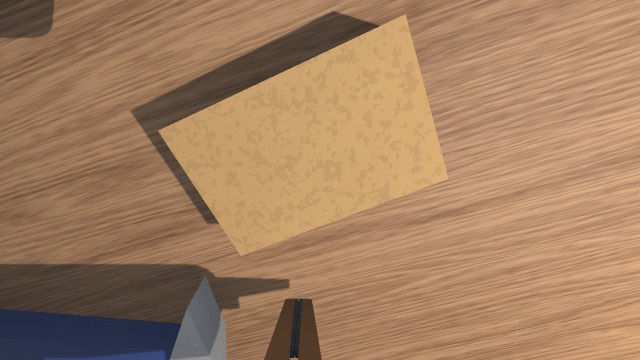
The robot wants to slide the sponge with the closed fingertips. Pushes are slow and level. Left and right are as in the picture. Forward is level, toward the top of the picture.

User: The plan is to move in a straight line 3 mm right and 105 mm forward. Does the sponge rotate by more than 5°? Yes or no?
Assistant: Yes
